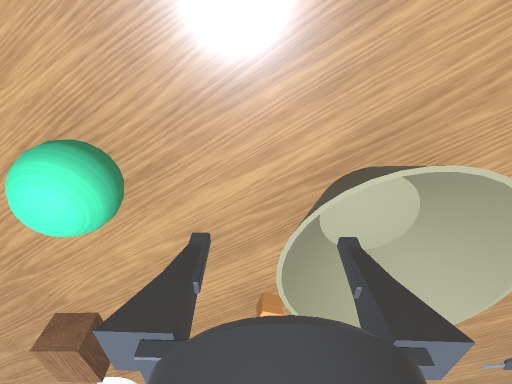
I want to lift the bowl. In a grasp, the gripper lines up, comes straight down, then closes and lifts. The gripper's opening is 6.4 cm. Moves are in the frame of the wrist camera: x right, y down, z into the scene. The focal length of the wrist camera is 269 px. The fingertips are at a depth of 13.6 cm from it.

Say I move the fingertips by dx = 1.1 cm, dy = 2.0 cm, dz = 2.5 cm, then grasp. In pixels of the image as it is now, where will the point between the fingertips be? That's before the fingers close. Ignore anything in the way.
[289, 266]

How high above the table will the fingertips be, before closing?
7.1 cm

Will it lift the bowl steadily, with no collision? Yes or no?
No
